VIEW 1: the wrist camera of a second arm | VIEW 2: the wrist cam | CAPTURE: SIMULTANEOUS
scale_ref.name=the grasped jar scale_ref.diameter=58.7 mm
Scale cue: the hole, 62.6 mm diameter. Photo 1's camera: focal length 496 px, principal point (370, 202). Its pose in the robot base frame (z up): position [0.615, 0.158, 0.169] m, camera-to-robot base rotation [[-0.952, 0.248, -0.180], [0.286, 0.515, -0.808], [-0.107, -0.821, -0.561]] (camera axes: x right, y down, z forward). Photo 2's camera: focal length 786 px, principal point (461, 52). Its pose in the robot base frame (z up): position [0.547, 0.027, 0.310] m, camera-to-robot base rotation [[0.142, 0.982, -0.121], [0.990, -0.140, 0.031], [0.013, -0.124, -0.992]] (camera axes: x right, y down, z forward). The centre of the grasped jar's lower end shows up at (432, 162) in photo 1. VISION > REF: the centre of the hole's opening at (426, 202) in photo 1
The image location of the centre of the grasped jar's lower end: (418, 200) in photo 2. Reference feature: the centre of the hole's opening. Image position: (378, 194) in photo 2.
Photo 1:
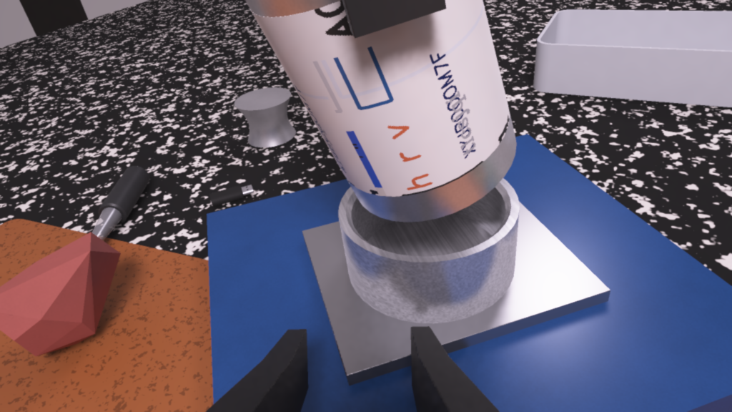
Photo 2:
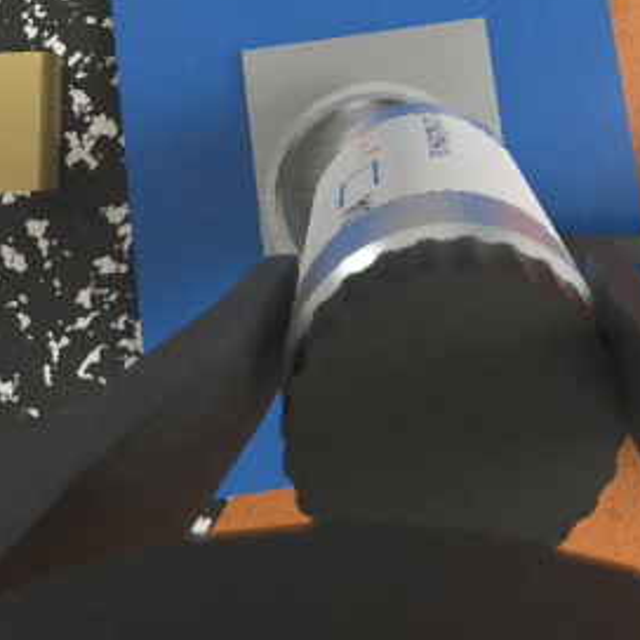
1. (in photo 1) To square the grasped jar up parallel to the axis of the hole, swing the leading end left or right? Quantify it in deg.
15° left
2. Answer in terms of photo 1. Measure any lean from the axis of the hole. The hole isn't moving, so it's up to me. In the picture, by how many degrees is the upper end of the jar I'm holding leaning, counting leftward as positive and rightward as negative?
15°
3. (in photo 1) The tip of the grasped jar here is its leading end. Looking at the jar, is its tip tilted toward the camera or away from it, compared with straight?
away
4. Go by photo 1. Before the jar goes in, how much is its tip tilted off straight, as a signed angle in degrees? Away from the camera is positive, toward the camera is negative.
+10°
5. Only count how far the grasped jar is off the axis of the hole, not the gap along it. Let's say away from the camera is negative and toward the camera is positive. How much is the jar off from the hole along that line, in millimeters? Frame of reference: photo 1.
+13.9 mm
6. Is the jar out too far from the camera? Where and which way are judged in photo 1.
No
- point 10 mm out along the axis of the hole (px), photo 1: (425, 181)
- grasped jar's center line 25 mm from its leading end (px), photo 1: (410, 106)
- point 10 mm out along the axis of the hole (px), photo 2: (375, 196)
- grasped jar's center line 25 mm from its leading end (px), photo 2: (424, 234)
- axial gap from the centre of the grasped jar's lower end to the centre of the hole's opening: 26.6 mm
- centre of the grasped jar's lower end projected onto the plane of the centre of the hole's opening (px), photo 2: (422, 194)
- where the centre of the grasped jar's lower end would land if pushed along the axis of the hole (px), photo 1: (435, 222)
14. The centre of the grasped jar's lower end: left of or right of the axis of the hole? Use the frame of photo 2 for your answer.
right
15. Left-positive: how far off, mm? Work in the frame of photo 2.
-14.2 mm
